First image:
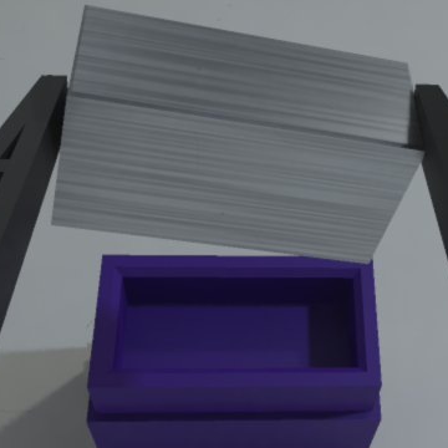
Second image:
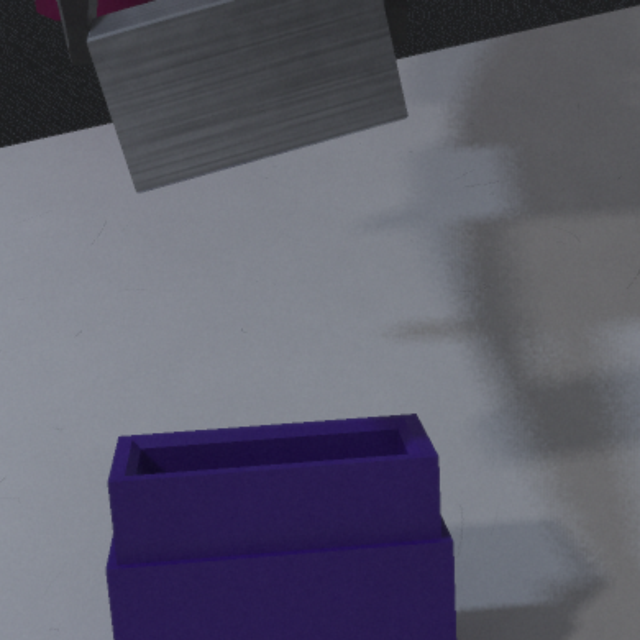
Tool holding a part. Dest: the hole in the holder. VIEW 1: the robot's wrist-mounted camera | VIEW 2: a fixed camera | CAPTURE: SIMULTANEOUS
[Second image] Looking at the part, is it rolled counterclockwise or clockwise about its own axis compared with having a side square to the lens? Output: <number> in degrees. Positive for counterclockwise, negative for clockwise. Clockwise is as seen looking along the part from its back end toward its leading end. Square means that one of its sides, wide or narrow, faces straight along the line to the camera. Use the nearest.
0

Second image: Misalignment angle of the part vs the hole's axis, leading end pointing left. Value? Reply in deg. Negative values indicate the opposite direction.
-11

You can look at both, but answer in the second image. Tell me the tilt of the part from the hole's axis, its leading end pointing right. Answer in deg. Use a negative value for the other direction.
+11

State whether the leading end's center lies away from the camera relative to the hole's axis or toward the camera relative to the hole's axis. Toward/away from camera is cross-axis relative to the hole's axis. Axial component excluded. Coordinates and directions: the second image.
away

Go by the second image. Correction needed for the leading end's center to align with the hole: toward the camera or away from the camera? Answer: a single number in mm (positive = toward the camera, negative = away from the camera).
+4

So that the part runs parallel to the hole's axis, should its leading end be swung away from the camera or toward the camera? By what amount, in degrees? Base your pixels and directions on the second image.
11° toward

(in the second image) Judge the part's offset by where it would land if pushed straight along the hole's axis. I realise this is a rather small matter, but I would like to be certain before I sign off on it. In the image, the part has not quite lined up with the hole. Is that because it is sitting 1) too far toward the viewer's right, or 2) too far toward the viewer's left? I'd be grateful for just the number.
1

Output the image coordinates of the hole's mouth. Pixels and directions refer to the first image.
(238, 318)

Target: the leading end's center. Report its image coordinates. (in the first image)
(216, 200)

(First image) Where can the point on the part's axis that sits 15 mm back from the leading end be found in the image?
(235, 138)

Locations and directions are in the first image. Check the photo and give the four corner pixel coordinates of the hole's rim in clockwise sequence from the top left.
(121, 273), (353, 274), (359, 364), (111, 365)

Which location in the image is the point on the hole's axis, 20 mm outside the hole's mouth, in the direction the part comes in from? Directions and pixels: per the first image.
(238, 278)

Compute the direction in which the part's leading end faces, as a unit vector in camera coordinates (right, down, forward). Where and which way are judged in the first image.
[-0.28, 0.70, 0.66]

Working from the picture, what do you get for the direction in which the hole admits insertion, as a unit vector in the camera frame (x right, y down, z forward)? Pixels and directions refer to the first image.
[-0.09, 0.57, 0.82]

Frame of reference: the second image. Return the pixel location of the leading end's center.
(268, 142)

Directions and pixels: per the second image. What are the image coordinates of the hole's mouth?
(271, 445)

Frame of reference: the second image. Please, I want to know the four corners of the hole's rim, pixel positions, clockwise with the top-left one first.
(140, 440), (396, 421), (411, 451), (134, 472)

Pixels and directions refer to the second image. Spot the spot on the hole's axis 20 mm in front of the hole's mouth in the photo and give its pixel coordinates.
(263, 347)

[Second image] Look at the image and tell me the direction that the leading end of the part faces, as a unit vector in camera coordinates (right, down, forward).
[0.24, 0.84, 0.49]

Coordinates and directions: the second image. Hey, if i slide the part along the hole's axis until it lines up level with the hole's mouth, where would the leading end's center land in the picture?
(289, 438)

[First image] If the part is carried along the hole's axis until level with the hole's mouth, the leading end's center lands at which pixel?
(220, 335)
